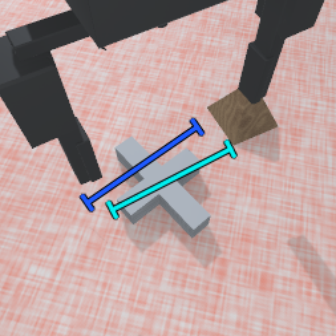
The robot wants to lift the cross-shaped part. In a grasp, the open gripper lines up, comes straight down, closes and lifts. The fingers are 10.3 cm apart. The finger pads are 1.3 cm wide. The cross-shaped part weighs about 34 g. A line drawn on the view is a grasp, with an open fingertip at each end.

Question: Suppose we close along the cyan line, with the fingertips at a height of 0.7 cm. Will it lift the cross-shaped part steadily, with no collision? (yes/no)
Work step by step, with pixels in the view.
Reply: Open fingertips: [112, 209] and [230, 149]
Way in: clear.
The fingers overlap it by 1.0 cm from their tips.
Width at the pads: 6.6 cm
Once gripped, the pads press on it head-on.
Weight: about 34 g
Center of mass: [160, 185], 0.1 cm horizontally from the middle of where it's gripped
The pads can hold that.
Answer: yes
